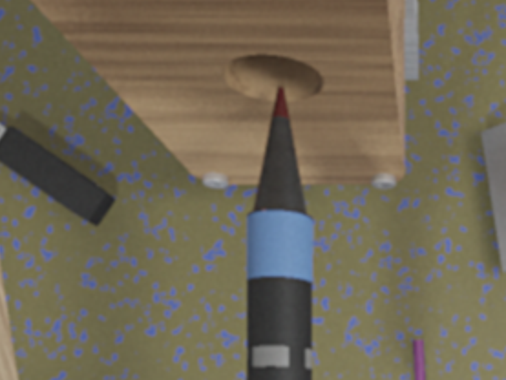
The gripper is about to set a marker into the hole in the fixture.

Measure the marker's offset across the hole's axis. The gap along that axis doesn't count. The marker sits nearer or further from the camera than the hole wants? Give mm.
Further, 1.4 mm.

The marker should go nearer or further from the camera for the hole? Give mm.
Nearer, 1.4 mm.

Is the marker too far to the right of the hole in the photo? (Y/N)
Y

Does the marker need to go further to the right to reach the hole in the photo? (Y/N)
N

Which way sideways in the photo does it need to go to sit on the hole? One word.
left
